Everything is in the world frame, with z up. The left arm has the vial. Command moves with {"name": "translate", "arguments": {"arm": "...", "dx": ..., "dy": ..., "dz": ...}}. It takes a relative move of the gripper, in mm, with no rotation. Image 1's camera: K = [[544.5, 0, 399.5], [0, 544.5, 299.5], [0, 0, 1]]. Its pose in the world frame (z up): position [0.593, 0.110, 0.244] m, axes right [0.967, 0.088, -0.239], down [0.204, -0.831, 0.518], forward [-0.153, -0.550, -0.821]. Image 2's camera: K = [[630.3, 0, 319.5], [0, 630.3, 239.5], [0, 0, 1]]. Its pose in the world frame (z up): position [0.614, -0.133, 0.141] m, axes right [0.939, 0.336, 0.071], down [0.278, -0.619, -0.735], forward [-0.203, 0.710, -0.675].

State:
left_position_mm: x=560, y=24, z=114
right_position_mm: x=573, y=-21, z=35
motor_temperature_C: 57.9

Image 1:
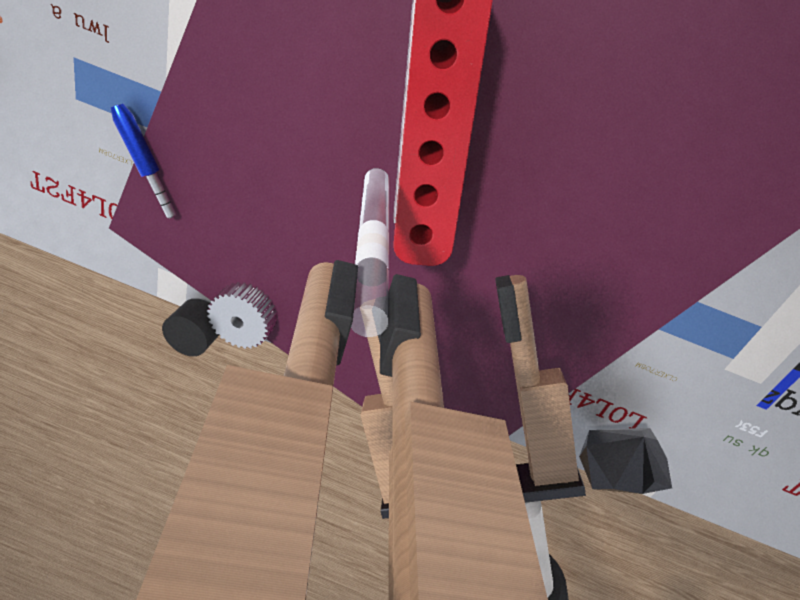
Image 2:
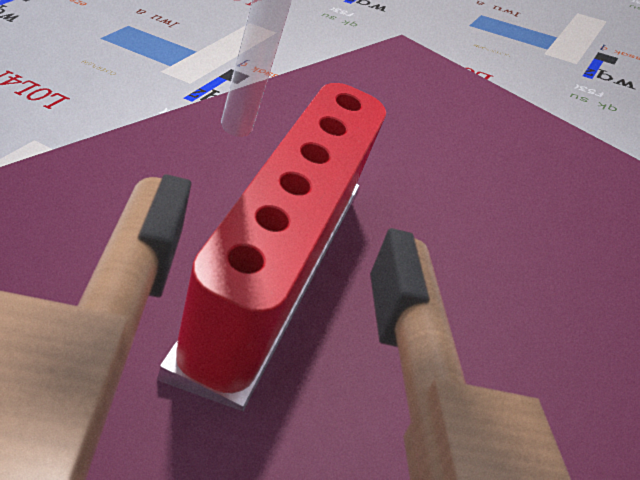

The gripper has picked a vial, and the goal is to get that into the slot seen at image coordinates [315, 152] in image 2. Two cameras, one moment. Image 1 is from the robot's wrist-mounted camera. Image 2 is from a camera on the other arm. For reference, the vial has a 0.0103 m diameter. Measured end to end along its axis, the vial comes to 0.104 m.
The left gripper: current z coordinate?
114 mm

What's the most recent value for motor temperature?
57.9 C
